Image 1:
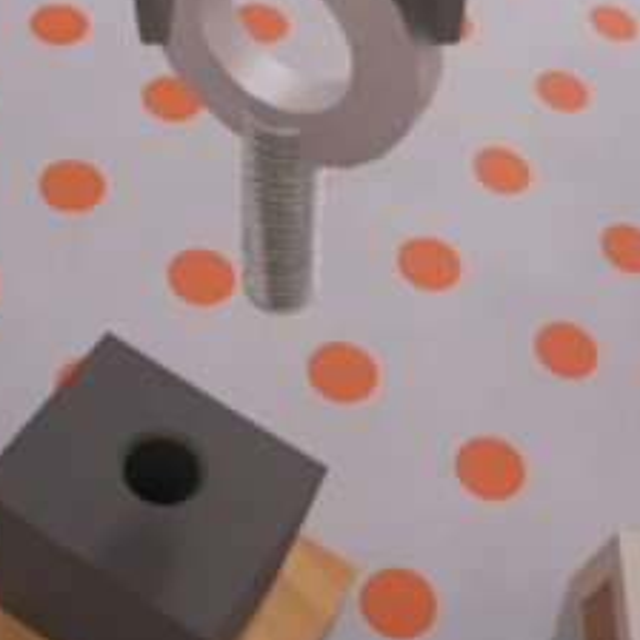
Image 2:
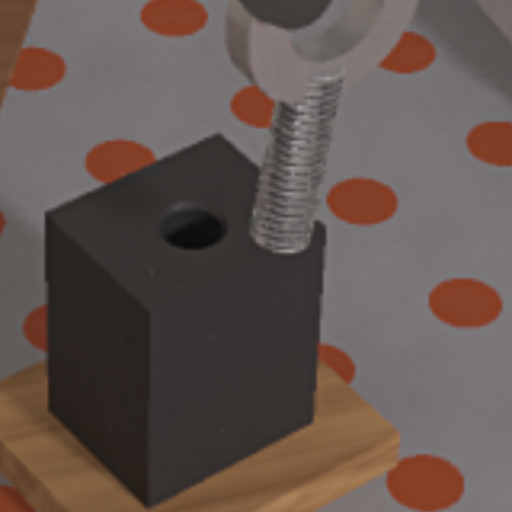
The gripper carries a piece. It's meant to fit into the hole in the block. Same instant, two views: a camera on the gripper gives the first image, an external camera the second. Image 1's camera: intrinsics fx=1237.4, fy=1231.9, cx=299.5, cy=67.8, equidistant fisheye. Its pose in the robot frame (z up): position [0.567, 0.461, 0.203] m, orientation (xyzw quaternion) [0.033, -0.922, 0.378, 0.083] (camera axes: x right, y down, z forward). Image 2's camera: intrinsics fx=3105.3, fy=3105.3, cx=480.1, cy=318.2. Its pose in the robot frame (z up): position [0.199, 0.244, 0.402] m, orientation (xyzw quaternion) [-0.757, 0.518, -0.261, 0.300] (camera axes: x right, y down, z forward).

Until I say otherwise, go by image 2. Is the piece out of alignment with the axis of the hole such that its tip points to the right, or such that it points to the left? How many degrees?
6.8° left

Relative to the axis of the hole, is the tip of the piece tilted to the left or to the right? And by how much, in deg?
6.8° left

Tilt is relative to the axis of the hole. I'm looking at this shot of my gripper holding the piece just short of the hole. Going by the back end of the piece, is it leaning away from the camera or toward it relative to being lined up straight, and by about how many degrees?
Away from the camera, 6.4°

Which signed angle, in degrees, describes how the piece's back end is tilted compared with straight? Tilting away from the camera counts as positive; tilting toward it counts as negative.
+6.4°

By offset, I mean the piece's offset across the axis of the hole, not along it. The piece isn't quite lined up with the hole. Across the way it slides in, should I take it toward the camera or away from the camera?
away

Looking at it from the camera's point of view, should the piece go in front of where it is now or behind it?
behind
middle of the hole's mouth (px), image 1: (162, 468)
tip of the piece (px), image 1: (279, 287)
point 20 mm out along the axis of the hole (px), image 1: (176, 396)
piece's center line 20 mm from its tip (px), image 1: (283, 183)
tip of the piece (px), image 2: (280, 235)
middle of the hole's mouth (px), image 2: (191, 225)
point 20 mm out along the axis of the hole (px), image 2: (194, 133)
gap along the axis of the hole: 15.7 mm
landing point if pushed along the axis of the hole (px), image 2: (276, 307)
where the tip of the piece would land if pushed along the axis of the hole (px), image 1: (261, 348)

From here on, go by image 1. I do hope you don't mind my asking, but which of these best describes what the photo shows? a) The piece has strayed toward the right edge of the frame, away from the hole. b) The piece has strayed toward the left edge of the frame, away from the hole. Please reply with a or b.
a

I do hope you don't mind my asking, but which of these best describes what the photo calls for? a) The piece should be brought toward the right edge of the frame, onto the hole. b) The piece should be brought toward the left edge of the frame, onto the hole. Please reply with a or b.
b
